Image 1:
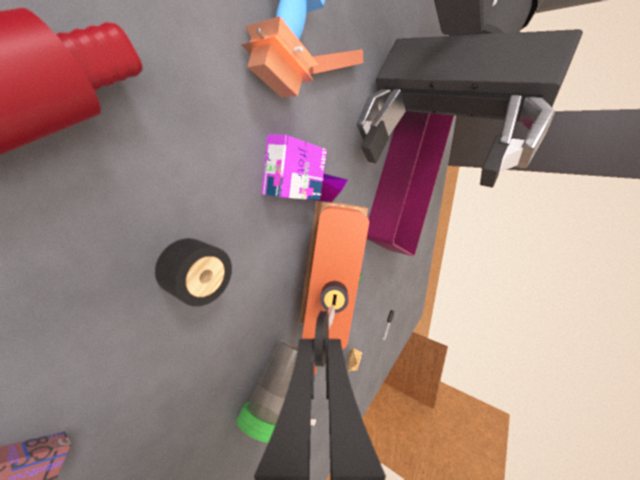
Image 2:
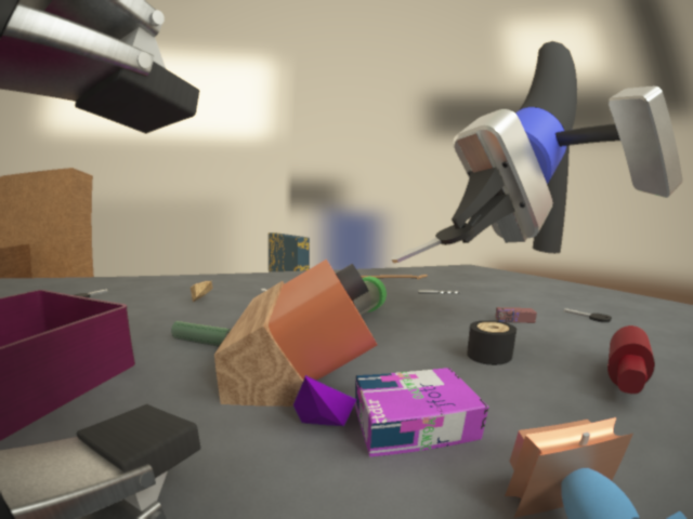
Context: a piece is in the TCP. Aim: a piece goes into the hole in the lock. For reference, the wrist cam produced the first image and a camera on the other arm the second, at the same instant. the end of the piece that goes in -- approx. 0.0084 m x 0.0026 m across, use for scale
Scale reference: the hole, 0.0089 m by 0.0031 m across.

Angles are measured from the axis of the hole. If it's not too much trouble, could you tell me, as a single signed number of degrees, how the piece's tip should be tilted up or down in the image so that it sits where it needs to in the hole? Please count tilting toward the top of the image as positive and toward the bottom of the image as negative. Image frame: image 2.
-8.0°
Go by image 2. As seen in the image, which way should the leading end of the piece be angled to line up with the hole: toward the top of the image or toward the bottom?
bottom
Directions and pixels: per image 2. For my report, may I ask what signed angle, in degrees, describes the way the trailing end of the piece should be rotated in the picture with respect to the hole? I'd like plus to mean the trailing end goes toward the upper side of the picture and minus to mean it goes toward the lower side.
+8.0°
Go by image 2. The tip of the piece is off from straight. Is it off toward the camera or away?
away
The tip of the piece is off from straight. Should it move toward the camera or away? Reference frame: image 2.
toward
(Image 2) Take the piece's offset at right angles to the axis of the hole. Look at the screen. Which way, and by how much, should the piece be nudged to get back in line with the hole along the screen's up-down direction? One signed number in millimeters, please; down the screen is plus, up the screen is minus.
-1.5 mm
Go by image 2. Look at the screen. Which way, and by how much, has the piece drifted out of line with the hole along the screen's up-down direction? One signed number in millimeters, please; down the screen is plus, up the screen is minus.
+1.5 mm
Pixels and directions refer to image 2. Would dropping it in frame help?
No
